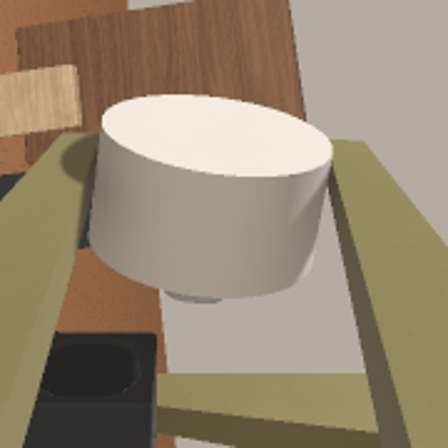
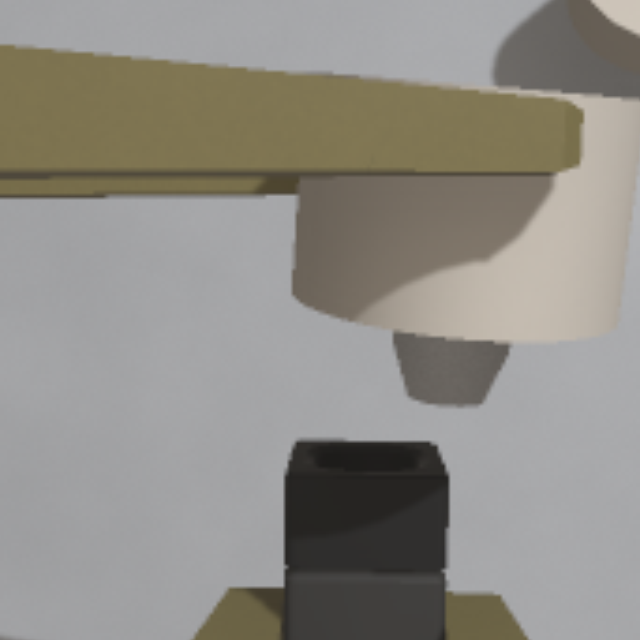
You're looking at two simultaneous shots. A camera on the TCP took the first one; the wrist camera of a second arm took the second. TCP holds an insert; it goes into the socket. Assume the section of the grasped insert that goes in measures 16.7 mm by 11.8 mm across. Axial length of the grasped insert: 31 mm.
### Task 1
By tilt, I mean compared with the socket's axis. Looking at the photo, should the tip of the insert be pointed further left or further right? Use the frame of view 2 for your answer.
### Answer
It should be pointed further right.

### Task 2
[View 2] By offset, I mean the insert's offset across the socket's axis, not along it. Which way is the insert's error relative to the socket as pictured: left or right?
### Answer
Right

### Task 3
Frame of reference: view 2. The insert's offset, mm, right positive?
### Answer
8 mm

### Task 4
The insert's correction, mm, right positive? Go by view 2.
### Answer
-8 mm

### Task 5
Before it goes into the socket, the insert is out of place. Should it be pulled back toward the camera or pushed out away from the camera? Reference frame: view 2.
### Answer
Pushed out

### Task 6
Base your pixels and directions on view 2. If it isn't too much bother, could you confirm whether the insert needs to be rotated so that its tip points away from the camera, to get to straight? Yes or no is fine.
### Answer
No

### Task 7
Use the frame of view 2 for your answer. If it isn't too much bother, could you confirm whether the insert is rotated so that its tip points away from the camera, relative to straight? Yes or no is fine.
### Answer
Yes

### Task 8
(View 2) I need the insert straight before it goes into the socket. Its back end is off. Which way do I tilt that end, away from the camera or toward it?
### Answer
Away from the camera.
